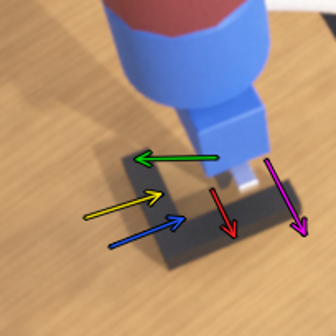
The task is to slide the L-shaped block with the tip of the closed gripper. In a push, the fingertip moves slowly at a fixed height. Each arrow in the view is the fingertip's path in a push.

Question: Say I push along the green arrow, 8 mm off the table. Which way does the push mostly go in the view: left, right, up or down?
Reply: left

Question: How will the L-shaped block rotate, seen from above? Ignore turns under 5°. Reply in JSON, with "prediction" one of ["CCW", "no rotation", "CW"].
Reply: {"prediction": "CCW"}
